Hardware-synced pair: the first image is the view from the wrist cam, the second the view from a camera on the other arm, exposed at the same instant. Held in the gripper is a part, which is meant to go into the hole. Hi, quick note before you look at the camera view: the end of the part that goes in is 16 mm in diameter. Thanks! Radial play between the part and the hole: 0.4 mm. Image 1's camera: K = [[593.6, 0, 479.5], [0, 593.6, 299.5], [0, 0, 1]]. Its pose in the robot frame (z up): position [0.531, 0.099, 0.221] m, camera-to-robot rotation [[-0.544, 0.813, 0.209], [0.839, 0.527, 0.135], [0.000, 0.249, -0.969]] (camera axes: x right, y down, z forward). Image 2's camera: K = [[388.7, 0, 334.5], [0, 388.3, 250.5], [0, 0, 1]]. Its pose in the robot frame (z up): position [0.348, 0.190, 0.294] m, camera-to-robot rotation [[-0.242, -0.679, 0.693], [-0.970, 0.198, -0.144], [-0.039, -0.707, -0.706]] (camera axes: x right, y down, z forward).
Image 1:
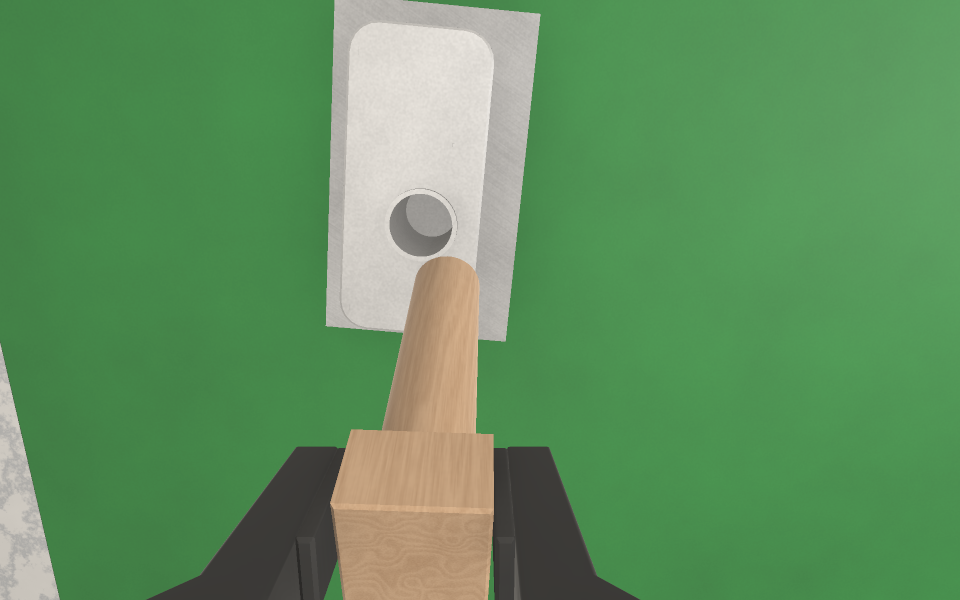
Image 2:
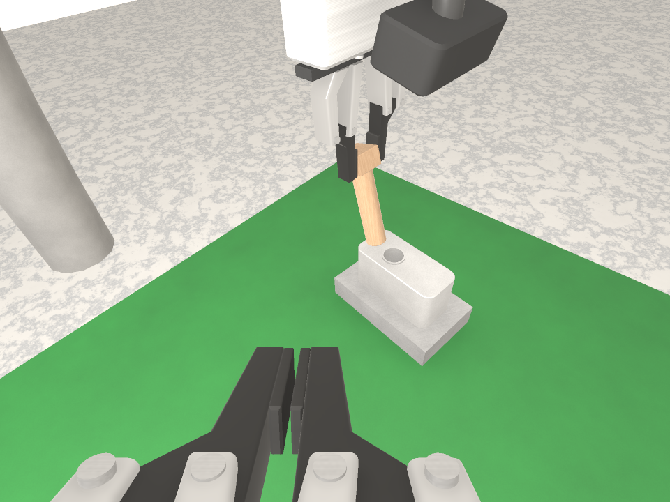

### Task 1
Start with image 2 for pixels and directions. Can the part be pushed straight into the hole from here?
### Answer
No. Swing the part's tail end 13° to the right and 10° toward the viewer, pivoting on its tip. Shift the part 14.7 mm to the right and 1.0 mm toward the viewer. Then guide it straight in.
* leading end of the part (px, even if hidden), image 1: [447, 283]
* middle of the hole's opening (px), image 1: [420, 225]
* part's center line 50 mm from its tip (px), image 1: [430, 420]
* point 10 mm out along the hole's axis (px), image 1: [416, 230]
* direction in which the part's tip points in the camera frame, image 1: [0.01, -0.51, 0.86]
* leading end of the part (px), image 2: [376, 241]
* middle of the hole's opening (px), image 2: [393, 255]
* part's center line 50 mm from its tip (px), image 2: [364, 185]
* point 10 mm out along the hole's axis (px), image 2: [394, 246]
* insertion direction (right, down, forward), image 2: [0.04, 0.71, 0.71]
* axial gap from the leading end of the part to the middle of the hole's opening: 13.4 mm
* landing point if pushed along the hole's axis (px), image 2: [375, 252]
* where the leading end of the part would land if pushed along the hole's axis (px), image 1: [449, 272]
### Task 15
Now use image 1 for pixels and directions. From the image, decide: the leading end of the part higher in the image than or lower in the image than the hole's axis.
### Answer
lower
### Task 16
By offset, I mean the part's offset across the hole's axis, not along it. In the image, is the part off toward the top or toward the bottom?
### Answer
Bottom
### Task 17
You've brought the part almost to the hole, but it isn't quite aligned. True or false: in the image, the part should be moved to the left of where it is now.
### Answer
True
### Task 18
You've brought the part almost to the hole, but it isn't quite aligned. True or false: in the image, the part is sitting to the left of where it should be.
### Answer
False
